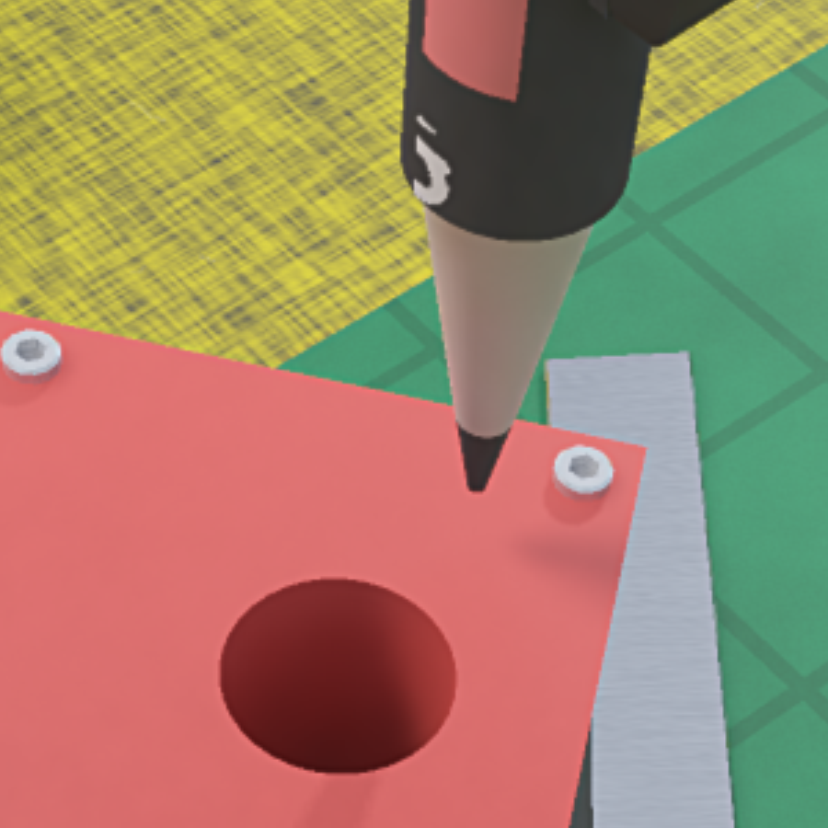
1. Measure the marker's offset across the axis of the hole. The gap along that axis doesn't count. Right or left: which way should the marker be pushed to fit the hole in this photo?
It should be pushed to the left.
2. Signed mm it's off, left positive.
-10.5 mm
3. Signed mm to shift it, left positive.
10.5 mm
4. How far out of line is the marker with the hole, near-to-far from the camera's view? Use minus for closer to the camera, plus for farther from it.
+17.2 mm
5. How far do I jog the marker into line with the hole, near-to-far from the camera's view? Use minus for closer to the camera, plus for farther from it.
-17.2 mm
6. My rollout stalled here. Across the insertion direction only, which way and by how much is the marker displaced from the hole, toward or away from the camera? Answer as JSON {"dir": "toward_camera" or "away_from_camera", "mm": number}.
{"dir": "away_from_camera", "mm": 17.2}
